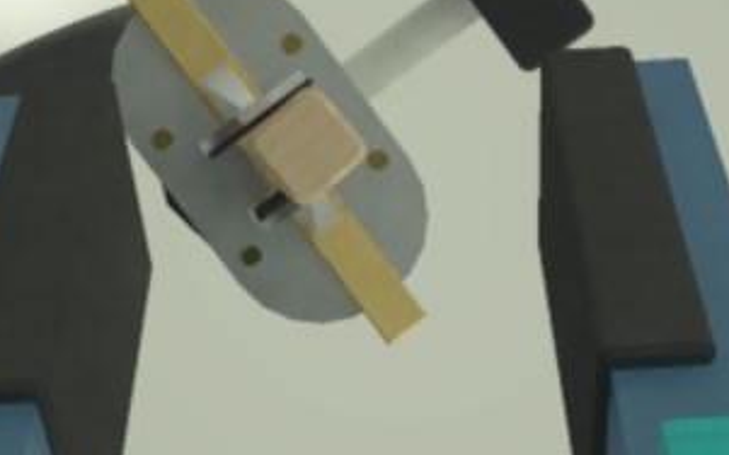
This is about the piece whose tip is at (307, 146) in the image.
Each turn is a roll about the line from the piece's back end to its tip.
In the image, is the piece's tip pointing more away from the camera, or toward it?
toward

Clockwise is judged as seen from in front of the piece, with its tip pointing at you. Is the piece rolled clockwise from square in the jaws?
no

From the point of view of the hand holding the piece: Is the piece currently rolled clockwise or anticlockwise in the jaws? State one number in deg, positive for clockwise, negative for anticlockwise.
4

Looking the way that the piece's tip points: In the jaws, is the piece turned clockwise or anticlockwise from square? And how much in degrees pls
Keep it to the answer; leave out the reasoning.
4 degrees clockwise
